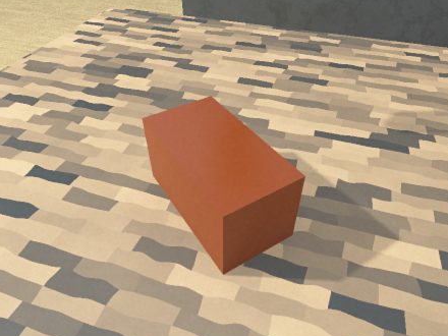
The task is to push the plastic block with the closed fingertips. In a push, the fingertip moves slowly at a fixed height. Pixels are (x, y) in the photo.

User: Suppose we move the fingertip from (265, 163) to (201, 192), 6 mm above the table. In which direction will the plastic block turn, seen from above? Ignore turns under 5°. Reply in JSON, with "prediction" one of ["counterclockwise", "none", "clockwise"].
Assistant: {"prediction": "counterclockwise"}
